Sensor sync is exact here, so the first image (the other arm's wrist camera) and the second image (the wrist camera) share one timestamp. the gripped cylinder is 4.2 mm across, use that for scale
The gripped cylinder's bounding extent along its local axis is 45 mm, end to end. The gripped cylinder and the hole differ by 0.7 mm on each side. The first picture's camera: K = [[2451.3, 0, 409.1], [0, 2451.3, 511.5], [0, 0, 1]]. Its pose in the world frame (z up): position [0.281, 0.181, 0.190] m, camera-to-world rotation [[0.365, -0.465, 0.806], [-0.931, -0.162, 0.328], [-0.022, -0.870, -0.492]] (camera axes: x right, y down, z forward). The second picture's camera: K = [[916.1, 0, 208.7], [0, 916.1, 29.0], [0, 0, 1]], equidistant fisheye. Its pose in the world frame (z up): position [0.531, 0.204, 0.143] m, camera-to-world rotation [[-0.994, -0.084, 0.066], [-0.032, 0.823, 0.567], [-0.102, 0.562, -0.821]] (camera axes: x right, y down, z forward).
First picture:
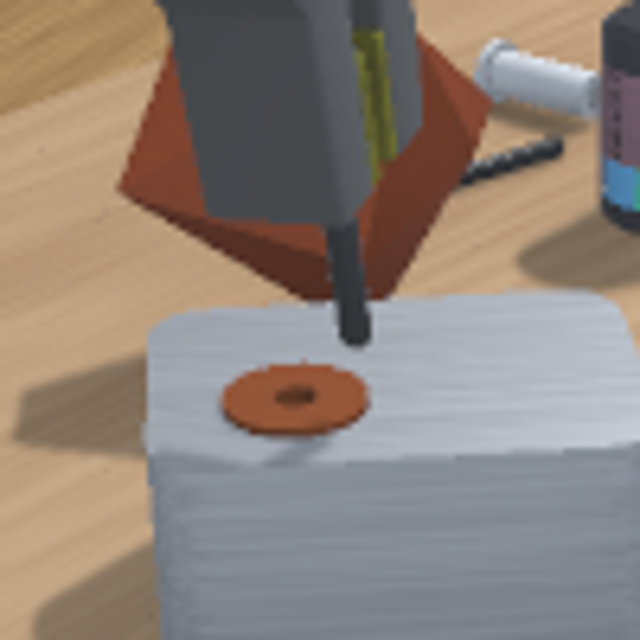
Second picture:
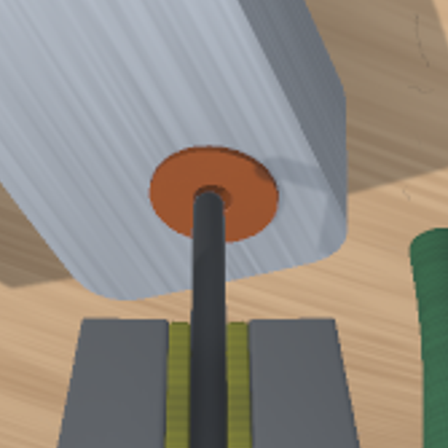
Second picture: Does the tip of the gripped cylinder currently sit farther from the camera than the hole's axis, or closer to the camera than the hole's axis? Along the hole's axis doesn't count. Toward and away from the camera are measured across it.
closer
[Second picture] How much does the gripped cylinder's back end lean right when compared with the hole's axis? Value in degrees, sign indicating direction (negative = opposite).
6.1
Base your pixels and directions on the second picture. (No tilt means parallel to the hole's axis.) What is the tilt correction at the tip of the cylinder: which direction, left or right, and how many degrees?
Right, 6.1°
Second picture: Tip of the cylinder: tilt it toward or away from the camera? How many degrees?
Away, 2.5°
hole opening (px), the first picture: (295, 395)
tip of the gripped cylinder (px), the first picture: (357, 346)
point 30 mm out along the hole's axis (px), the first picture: (284, 177)
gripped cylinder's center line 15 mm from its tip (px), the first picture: (342, 241)
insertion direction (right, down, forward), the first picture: [0.02, 0.87, 0.49]
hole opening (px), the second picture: (213, 199)
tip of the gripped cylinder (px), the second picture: (208, 196)
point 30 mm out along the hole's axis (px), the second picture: (189, 366)
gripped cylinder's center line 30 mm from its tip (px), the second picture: (208, 390)
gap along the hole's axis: 8 mm
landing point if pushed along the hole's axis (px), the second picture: (214, 154)
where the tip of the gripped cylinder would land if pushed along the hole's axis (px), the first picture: (359, 405)
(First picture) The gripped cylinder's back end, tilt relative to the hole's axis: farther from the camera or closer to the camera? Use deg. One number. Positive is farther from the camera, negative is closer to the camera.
-4.2
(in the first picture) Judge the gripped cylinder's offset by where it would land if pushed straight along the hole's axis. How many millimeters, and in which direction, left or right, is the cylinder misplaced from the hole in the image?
8 mm, right
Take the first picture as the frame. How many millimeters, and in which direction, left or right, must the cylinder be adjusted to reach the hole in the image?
8 mm, left
